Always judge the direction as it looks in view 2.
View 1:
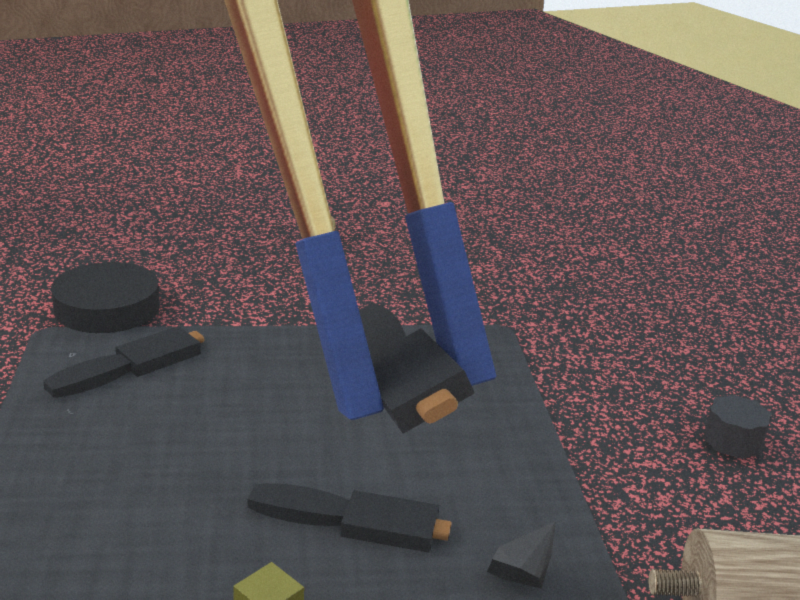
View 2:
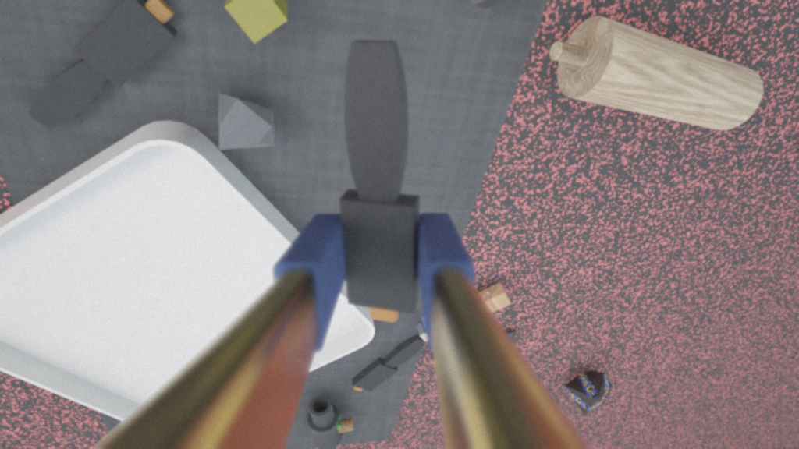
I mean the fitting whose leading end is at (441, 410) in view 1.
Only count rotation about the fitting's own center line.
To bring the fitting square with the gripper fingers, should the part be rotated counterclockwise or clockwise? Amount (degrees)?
Counterclockwise, 14 degrees
